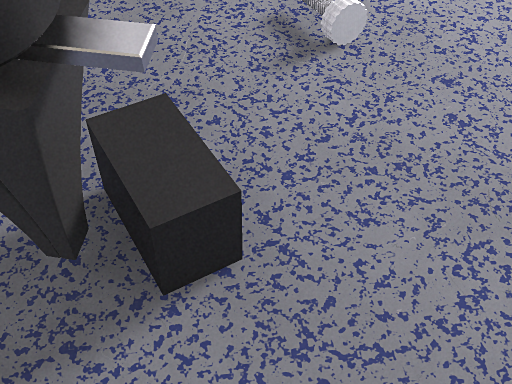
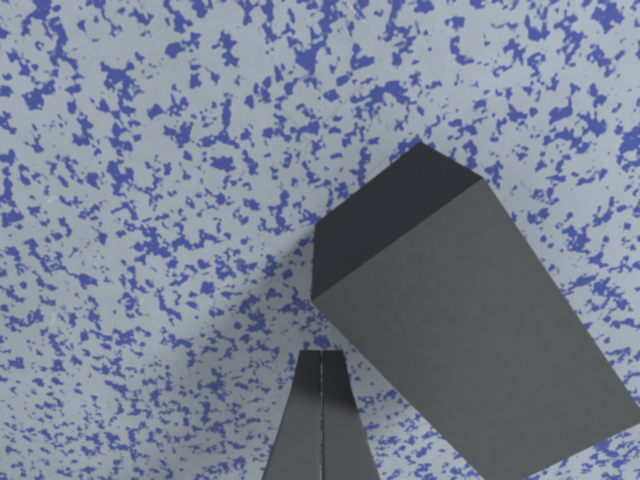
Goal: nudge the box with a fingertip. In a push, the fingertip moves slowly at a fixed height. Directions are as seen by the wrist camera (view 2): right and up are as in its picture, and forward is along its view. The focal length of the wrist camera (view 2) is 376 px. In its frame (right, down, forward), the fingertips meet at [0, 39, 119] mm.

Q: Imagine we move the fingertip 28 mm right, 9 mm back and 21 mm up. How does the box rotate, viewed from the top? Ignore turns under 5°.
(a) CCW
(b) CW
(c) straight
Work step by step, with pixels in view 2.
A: The push goes from [321, 364] to [415, 302].
In view 2, it goes mostly right.
The center of mass is at [456, 307]. Projected to the push's height, it's at [444, 287].
The push's line passes through the center of mass.
Pushing right, through the center of mass, slides it with almost no turn.
Answer: c

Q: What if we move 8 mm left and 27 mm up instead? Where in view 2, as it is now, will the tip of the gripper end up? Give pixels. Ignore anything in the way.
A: [296, 277]
